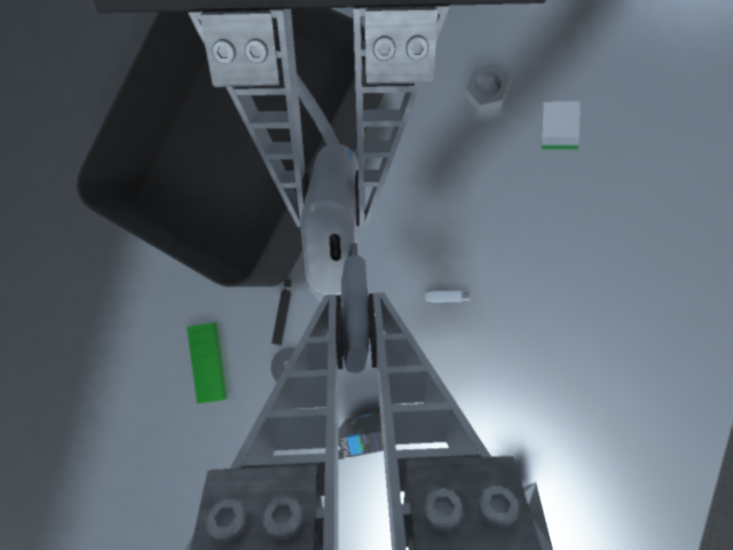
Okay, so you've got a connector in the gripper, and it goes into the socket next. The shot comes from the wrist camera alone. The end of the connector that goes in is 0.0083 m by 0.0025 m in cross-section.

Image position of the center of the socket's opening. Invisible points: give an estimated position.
(335, 247)

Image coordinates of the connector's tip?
(352, 254)

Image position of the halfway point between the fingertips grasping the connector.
(354, 307)

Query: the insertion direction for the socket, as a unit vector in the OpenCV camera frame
[0.02, -0.56, 0.83]

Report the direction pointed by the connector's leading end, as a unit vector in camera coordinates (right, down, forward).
[-0.04, -0.63, 0.77]

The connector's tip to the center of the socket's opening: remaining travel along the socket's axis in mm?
1.9 mm

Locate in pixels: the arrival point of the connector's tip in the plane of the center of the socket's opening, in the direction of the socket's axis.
(352, 250)

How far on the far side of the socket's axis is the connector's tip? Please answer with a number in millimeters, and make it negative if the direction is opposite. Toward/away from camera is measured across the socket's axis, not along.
+0.6

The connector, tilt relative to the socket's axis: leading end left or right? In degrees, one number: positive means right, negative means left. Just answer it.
-4

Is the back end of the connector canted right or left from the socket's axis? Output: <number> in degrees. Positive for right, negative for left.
+4

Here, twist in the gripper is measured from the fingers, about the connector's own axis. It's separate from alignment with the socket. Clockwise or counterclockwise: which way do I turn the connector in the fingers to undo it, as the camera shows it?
counterclockwise

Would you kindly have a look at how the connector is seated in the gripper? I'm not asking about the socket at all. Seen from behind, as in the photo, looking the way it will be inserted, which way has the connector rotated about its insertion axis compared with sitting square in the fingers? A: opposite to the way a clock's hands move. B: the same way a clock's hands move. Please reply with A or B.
B

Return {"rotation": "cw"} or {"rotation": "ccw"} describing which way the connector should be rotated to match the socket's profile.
{"rotation": "ccw"}

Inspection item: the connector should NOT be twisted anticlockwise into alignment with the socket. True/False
False

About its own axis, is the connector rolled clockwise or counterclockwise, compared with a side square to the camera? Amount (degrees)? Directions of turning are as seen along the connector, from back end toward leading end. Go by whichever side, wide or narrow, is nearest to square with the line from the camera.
clockwise, 10°

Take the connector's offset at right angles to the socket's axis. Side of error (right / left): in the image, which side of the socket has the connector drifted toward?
Right

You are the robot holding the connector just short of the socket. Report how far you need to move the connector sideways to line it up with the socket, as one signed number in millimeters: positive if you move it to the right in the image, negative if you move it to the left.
-4.9 mm

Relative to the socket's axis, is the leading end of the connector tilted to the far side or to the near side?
near side
